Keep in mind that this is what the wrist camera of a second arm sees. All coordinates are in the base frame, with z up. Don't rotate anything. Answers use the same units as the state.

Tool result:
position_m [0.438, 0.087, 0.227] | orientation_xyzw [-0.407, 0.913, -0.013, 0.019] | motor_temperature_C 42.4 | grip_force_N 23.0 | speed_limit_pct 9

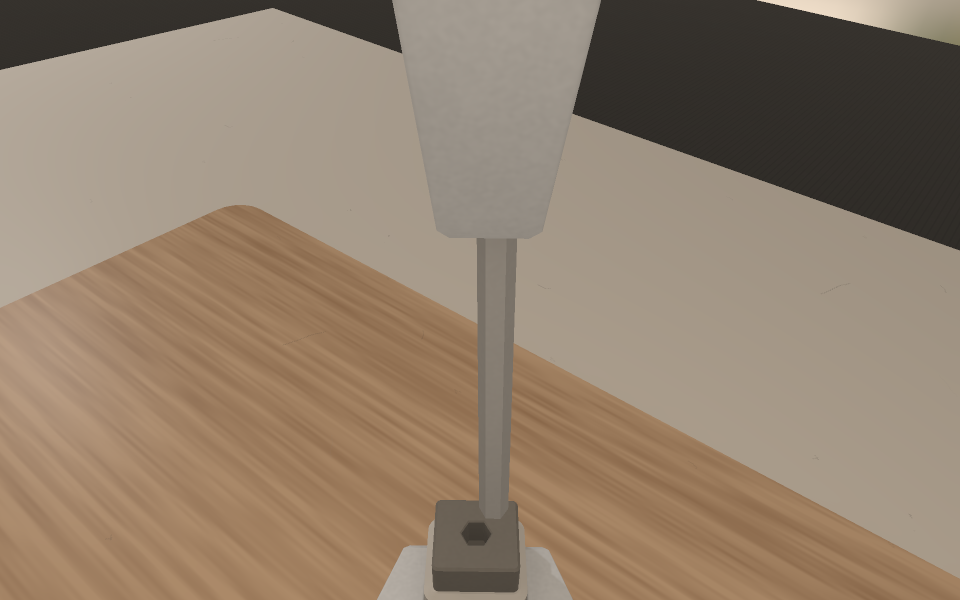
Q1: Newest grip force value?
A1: 23.0 N
